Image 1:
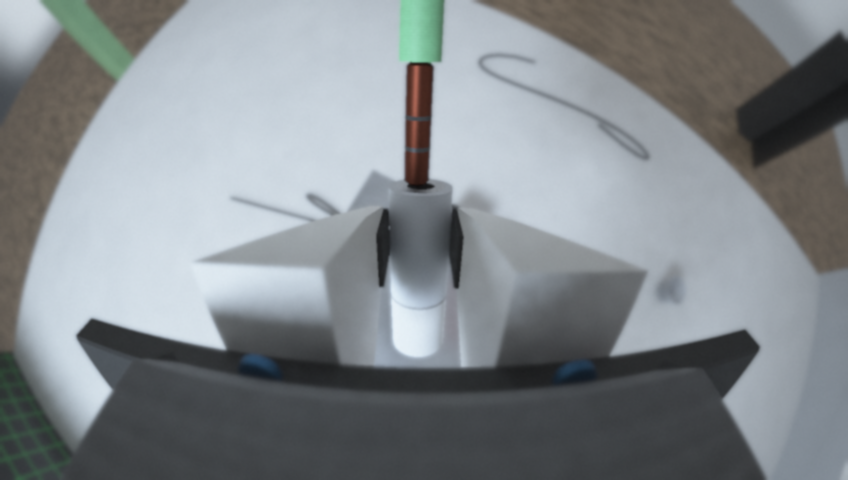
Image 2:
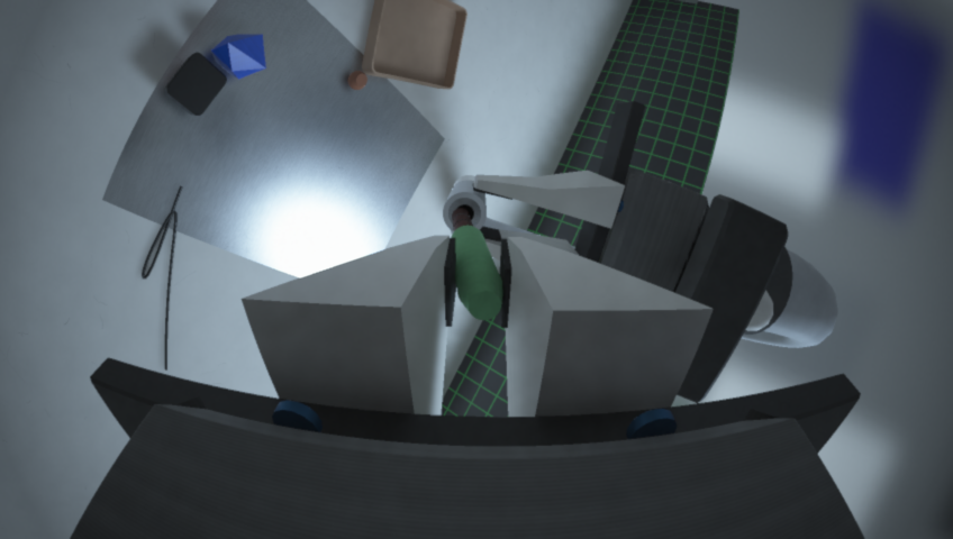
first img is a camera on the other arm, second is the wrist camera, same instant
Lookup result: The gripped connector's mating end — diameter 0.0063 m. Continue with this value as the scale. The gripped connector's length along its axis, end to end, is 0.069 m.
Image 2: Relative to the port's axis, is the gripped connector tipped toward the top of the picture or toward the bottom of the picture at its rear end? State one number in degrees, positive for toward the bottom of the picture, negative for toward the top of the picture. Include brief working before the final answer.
Tip at (460, 216)
50 mm back along its center line: (474, 268)
If it were straight, that would be at (448, 265)
The difference has a component of 2.7 px toward the bottom of the picture
At about 3.99 px/mm, that's 2.7 / 3.99 = 0.7 mm
Its rear end leans asin(0.7 / 50) = 1° that way, so its tip points toward the top of the picture
Answer: 1
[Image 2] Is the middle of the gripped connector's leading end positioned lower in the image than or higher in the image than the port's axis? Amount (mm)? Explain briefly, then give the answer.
Tip at (460, 216), port at (464, 213)
Gap along the axis ≈ 0.4 mm
Pushed straight in, it lands at (460, 215)
Its miss has a component of 2.0 px toward the bottom of the picture
Scale that way ≈ 2.68 px/mm
Offset = 2.0 / 2.68 = 0.7 mm
Answer: lower, 0.7 mm
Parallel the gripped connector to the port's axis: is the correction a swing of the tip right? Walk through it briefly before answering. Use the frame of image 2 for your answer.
Tip at (460, 216)
50 mm back along its center line: (474, 268)
If it were straight, that would be at (448, 265)
The difference has a component of 25.6 px right
At about 4.28 px/mm, that's 25.6 / 4.28 = 6.0 mm
Its rear end leans asin(6.0 / 50) = 7° that way, so its tip points left
Answer: yes
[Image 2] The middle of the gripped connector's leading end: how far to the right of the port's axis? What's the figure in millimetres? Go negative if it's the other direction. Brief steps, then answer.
Tip at (460, 216), port at (464, 213)
Gap along the axis ≈ 0.4 mm
Pushed straight in, it lands at (460, 215)
Its miss has a component of 4.5 px left
Scale that way ≈ 2.76 px/mm
Offset = 4.5 / 2.76 = 1.6 mm
Answer: -1.6
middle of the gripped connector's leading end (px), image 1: (416, 182)
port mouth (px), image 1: (420, 186)
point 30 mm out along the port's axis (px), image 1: (423, 63)
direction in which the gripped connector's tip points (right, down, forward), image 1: [-0.04, 0.84, 0.54]
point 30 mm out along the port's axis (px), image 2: (460, 237)
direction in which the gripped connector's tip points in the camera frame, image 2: [-0.11, -0.38, 0.92]
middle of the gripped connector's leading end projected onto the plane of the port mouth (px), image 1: (416, 184)
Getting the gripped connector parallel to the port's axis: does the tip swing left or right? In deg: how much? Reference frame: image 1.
right, 1 degree
